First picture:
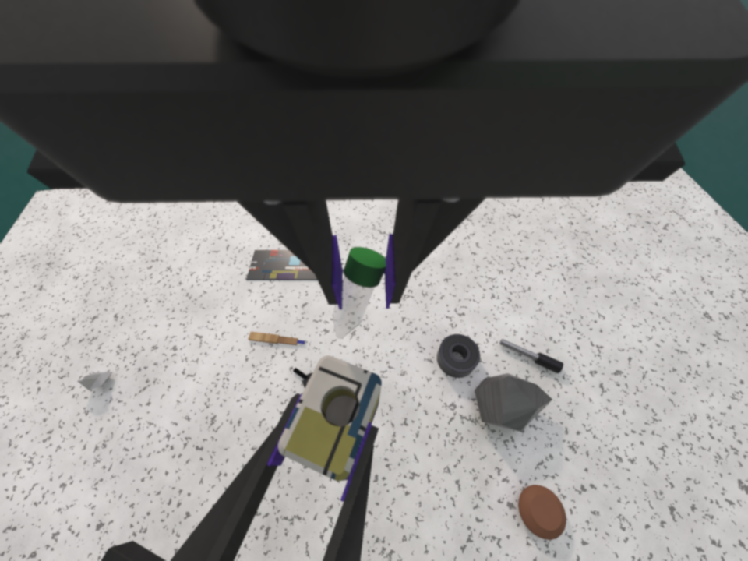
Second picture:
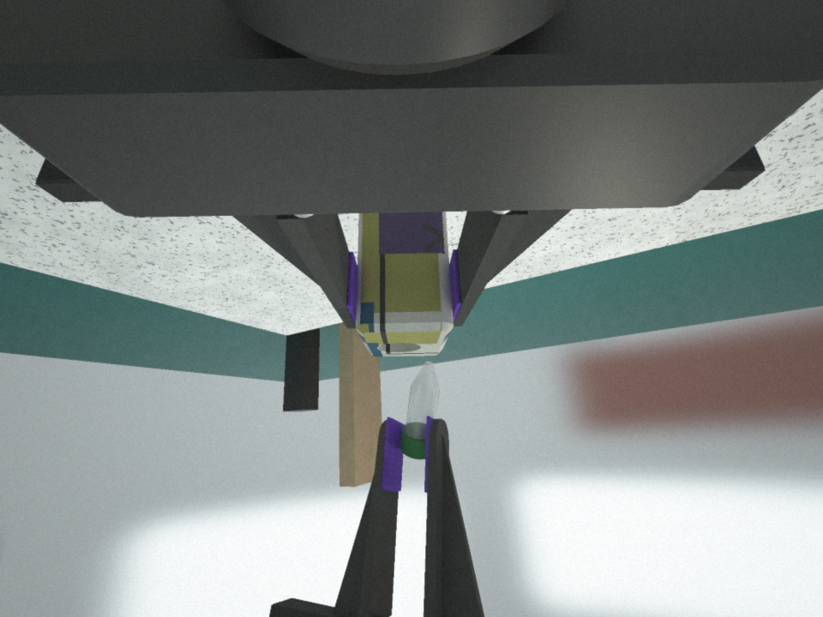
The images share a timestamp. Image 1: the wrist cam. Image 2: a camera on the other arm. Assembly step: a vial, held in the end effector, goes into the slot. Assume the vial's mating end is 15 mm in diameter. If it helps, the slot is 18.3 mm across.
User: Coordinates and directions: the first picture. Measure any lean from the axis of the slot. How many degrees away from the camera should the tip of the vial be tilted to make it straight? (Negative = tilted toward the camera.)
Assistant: 20°
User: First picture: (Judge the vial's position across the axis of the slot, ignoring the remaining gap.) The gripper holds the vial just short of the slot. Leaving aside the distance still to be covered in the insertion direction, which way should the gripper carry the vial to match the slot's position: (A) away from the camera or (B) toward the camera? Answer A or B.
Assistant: B
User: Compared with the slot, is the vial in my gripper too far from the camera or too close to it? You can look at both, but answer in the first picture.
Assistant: It's too far from the camera.
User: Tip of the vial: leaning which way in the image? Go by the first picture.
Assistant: Left
